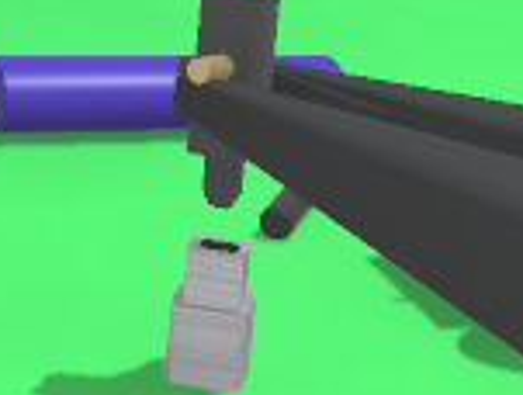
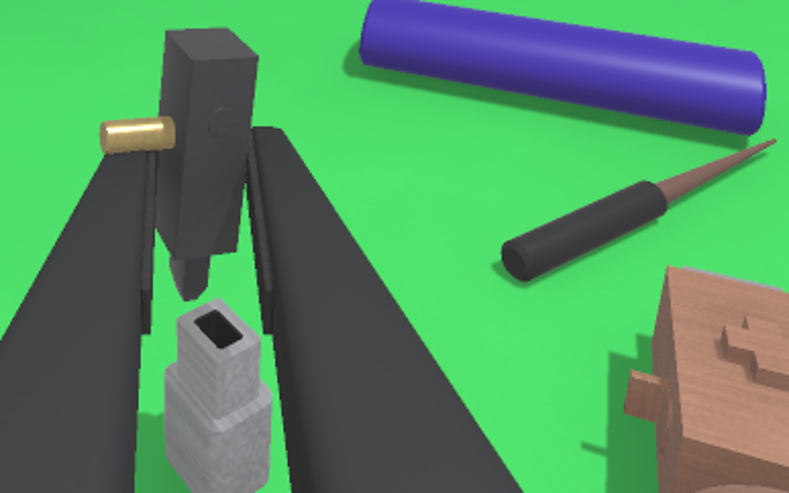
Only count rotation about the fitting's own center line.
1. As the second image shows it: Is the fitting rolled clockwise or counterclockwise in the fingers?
counterclockwise
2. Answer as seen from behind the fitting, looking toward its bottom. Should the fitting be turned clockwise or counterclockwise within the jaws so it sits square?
clockwise
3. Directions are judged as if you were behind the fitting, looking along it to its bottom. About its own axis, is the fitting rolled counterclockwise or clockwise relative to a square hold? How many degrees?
counterclockwise, 19°
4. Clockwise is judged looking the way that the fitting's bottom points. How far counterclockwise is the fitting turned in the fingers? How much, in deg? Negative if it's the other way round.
19
